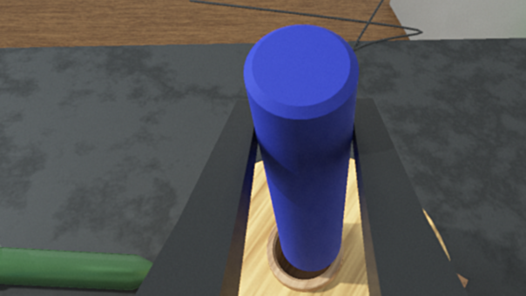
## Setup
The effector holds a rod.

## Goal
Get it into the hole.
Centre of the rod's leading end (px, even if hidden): (311, 241)
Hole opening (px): (305, 247)
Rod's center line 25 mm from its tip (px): (309, 217)
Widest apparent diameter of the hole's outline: 62 px
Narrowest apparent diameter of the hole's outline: 60 px
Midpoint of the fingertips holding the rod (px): (305, 107)
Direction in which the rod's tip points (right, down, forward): [0.01, 0.58, 0.81]
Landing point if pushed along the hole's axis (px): (311, 246)
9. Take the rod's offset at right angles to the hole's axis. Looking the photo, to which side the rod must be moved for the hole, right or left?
Left
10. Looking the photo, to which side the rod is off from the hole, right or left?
Right
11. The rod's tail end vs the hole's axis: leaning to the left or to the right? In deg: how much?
0.0°
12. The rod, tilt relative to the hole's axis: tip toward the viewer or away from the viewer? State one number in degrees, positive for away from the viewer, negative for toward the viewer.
0.0
